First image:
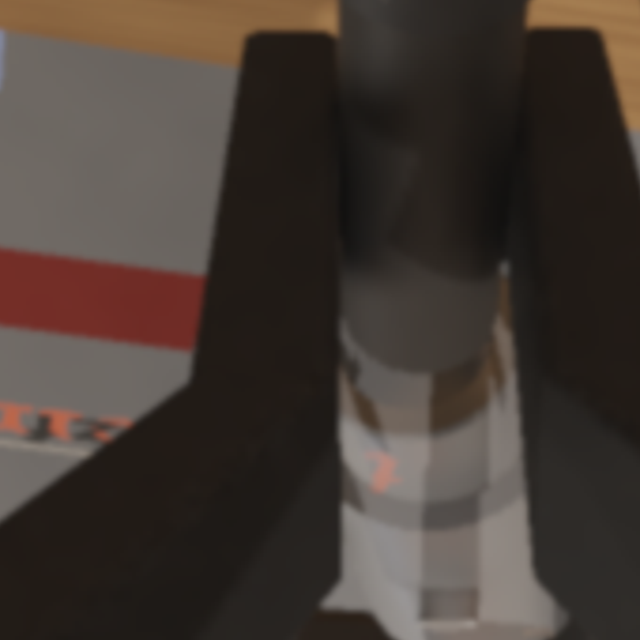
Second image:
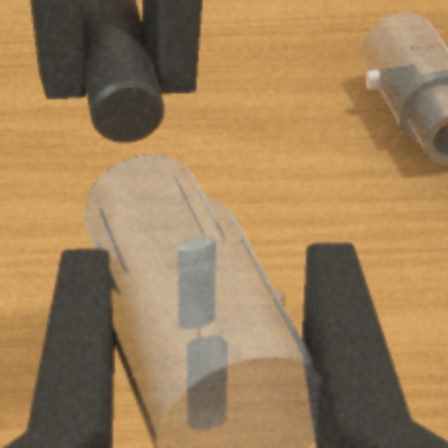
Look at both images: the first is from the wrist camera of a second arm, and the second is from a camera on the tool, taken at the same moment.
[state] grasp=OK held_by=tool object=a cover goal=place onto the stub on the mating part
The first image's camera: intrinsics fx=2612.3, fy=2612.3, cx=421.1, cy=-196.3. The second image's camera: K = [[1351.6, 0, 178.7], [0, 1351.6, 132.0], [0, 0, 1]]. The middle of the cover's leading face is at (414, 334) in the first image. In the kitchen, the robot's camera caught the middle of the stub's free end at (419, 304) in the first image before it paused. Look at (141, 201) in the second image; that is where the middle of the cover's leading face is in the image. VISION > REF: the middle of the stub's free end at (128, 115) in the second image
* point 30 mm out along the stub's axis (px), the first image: (410, 504)
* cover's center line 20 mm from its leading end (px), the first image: (449, 458)
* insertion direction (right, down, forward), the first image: [0.02, -0.60, -0.80]
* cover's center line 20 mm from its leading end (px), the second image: (192, 312)
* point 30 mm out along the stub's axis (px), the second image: (163, 271)
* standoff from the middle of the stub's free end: 1.24 cm
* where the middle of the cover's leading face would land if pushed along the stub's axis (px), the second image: (127, 142)
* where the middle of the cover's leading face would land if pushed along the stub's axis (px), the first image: (418, 242)
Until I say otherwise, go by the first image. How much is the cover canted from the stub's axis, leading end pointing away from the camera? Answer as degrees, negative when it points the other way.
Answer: -0.9
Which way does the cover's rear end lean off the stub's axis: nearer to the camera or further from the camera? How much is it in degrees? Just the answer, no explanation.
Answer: 0.9 degrees further
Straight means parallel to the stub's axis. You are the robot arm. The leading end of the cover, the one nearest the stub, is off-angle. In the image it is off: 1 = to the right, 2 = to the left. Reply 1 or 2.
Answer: 2
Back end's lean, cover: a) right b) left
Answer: a
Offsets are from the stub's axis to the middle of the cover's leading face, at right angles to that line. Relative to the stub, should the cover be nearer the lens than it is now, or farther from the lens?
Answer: Nearer
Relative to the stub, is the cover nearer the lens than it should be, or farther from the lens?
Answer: Farther
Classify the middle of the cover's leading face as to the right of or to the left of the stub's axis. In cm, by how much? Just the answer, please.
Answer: 0.02 cm left
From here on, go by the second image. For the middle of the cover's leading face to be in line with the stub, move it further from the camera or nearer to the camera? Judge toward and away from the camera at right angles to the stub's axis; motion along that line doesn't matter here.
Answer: nearer
